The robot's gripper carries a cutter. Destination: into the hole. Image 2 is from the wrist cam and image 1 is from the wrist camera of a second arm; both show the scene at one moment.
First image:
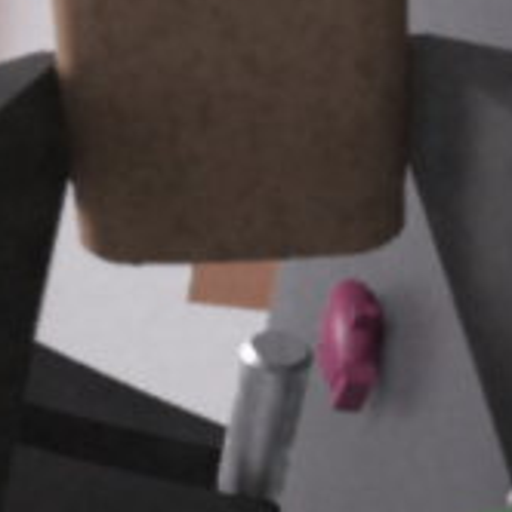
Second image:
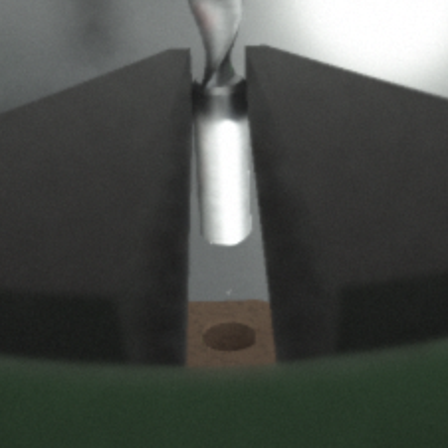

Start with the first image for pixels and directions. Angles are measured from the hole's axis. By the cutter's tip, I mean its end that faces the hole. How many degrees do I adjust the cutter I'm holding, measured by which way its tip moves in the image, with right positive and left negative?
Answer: -10°
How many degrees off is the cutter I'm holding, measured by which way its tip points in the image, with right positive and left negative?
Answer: 10°
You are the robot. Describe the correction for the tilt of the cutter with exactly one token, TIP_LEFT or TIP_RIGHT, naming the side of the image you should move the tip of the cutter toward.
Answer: TIP_LEFT
